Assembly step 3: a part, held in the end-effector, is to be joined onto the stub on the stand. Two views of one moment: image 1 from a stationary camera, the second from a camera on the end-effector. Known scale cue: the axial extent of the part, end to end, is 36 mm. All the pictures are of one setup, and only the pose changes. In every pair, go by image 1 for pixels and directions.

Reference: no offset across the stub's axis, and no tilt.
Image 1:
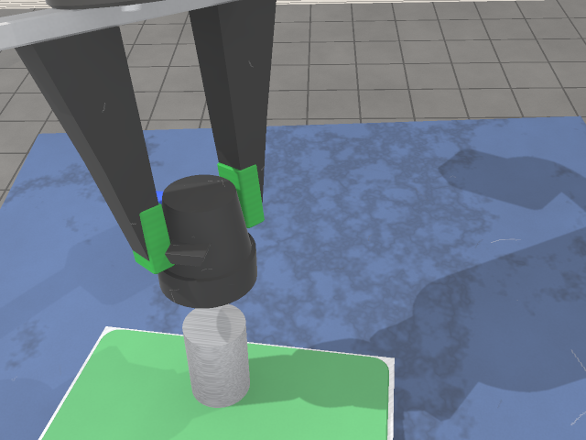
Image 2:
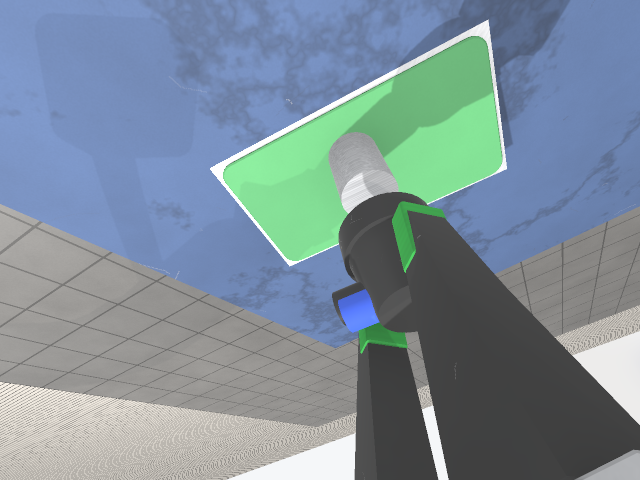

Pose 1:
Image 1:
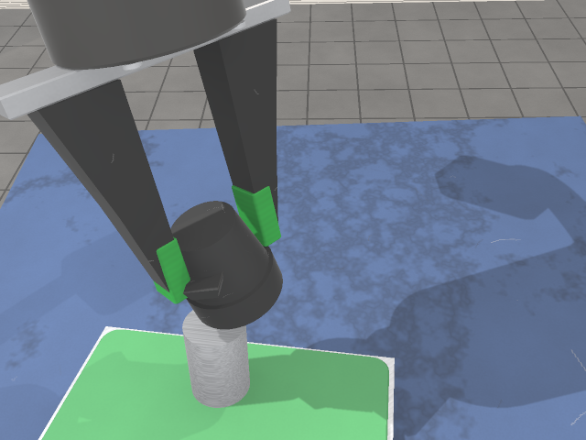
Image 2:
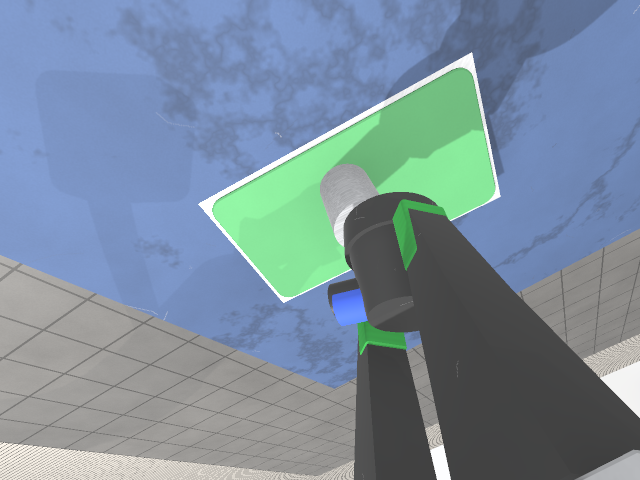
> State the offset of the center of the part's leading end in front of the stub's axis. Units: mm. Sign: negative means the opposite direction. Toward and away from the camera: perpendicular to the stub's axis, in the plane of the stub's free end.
-1.4
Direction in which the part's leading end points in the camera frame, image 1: [0.29, 0.71, 0.65]

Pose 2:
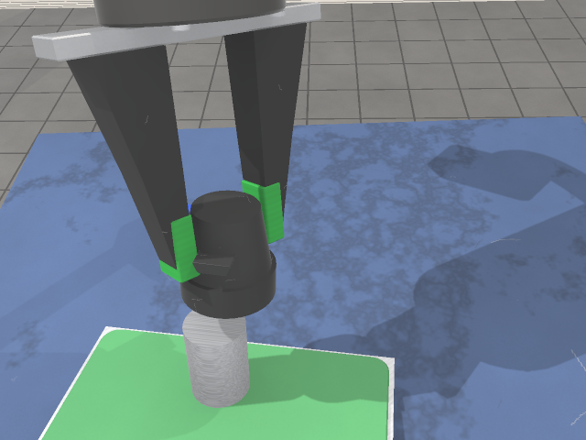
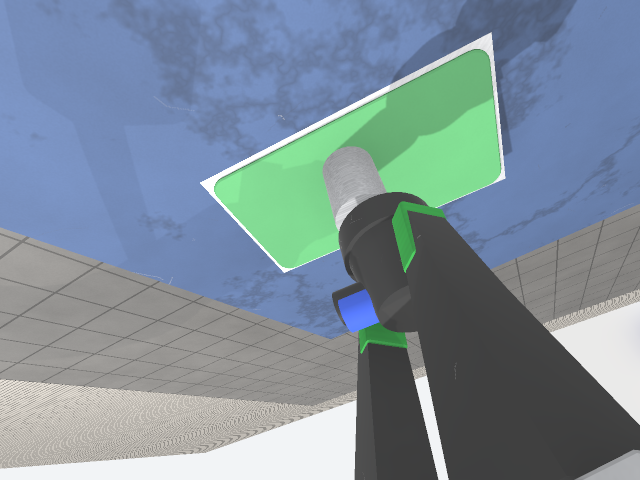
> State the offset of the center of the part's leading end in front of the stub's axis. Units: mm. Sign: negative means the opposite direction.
-1.7
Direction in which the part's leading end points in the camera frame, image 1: [-0.03, 0.86, 0.51]

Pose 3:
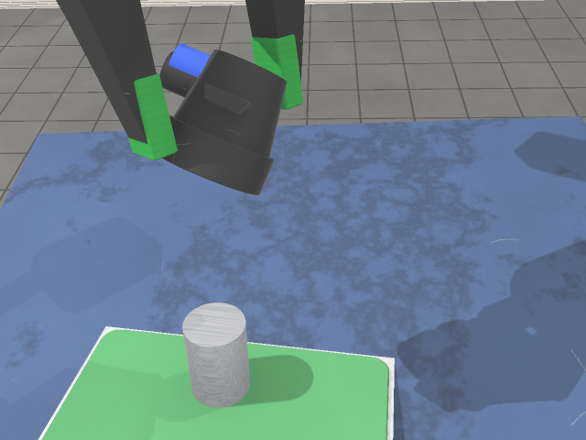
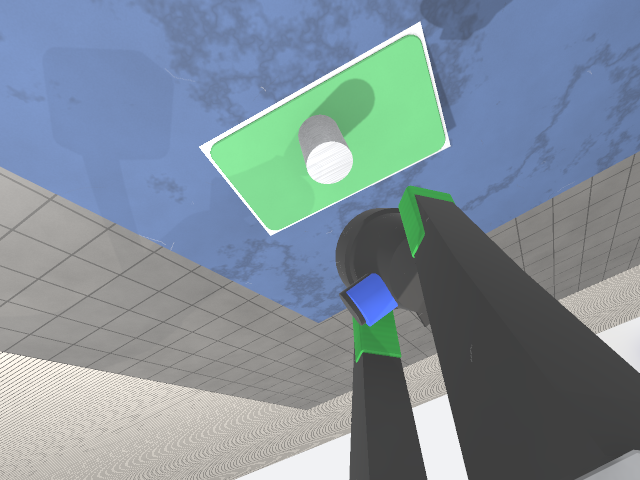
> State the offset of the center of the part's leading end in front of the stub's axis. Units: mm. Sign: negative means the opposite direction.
5.4
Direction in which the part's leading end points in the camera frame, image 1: [-0.39, 0.91, 0.12]

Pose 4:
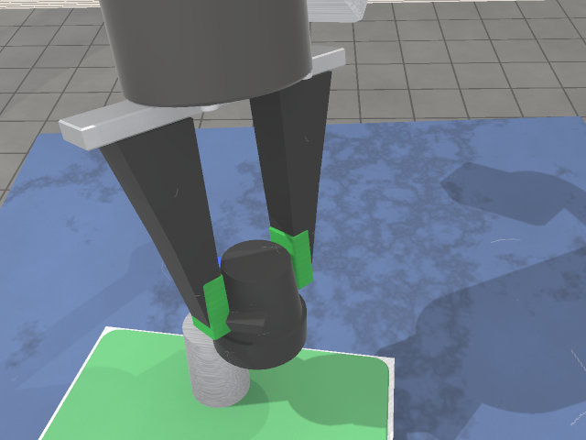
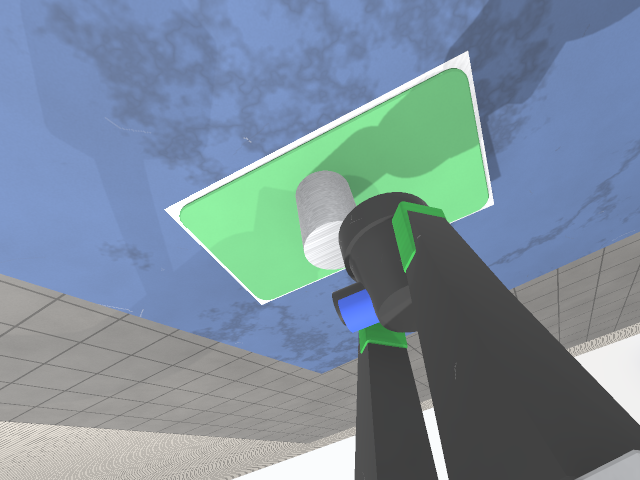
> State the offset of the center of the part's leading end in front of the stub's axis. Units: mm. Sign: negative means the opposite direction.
8.5
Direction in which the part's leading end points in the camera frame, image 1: [0.00, 0.83, 0.56]

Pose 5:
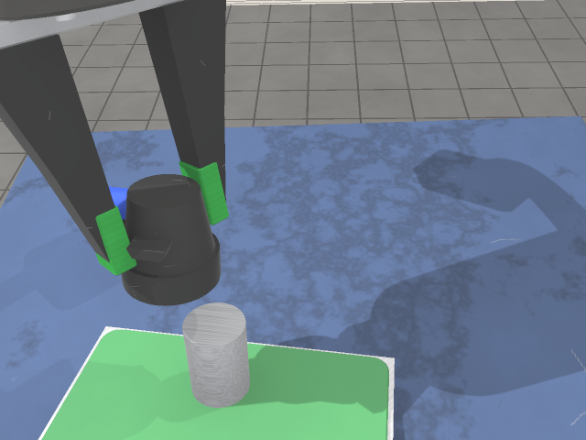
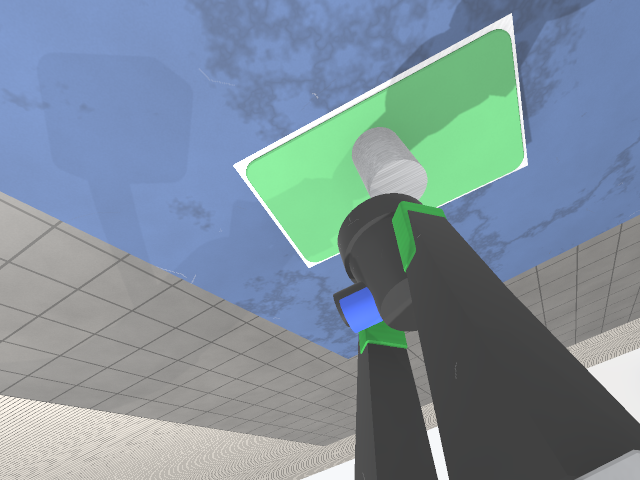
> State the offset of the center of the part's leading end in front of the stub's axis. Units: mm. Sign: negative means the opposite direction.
-4.8
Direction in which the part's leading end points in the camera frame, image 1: [-0.04, 0.85, 0.53]
